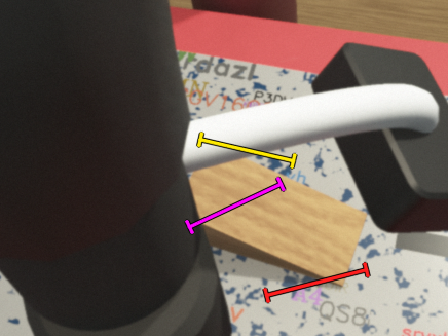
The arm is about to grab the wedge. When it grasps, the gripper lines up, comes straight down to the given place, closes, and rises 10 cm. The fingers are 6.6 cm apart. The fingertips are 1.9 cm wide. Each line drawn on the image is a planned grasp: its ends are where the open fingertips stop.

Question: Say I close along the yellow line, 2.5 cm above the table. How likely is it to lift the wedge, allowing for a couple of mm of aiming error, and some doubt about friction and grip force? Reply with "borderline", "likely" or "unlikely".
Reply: unlikely
